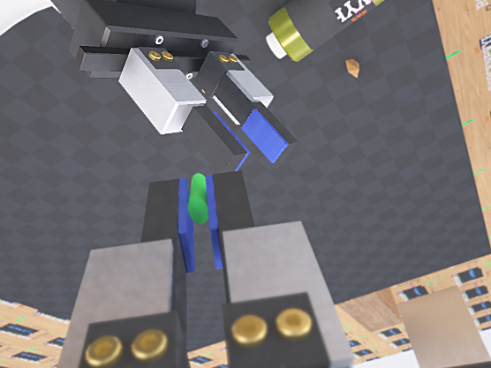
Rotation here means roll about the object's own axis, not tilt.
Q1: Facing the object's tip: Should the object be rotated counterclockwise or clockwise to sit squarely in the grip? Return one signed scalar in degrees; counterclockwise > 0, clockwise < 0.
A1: 11
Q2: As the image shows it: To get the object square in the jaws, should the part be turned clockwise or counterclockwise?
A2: clockwise
